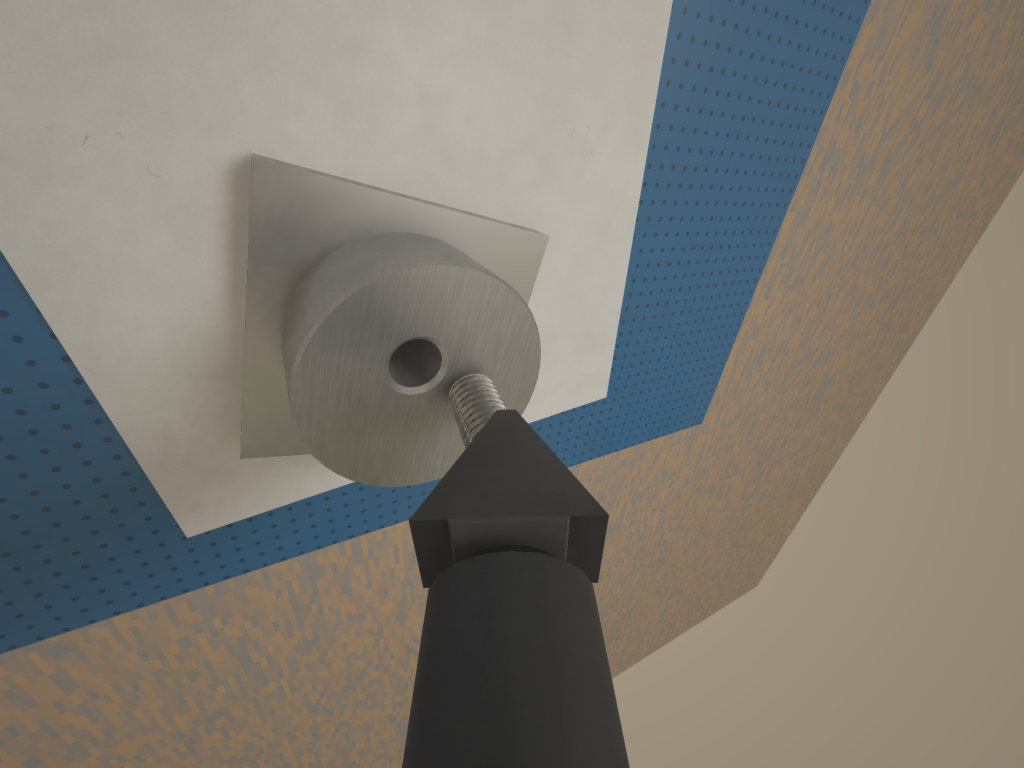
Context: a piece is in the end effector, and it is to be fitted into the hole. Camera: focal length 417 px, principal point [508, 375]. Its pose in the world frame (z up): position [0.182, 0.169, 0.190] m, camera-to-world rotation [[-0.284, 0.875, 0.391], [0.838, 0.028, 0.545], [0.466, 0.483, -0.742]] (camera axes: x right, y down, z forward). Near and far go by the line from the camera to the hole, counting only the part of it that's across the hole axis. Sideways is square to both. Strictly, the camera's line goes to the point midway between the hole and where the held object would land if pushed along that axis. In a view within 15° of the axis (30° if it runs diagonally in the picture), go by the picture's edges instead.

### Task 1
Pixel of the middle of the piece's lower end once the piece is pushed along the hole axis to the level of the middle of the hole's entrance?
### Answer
[468, 388]

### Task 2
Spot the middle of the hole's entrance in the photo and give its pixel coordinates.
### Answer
[417, 366]

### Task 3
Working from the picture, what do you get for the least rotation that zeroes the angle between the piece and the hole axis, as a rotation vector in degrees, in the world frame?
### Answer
[-7, -7, 0]

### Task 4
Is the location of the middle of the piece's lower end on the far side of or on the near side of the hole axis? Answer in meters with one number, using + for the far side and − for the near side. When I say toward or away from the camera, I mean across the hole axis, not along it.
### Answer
0.0232

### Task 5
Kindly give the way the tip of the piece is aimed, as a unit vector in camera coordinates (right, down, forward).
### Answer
[-0.33, -0.57, 0.75]

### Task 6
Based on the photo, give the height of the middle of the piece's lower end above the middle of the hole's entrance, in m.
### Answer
0.0028 m

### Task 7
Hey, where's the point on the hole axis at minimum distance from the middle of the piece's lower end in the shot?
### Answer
[419, 369]

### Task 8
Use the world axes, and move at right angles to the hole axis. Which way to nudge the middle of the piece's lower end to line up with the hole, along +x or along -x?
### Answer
-x

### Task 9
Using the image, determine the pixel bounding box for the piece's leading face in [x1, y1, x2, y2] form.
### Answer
[449, 374, 492, 409]

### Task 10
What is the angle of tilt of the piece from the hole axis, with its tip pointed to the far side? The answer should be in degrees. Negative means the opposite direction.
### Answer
0

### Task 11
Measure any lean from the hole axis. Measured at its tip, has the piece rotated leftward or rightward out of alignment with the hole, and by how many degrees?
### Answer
Rightward, 9°

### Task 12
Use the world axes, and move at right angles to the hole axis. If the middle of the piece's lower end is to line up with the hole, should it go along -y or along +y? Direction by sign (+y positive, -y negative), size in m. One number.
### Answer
-0.0238

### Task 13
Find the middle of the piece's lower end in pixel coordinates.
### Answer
[471, 392]

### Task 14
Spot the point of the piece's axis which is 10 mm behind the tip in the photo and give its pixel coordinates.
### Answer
[478, 407]

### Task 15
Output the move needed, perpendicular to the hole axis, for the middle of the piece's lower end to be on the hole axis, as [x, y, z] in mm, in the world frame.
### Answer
[-9.4, -23.8, 0.0]

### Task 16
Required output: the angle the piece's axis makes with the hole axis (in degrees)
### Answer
9°
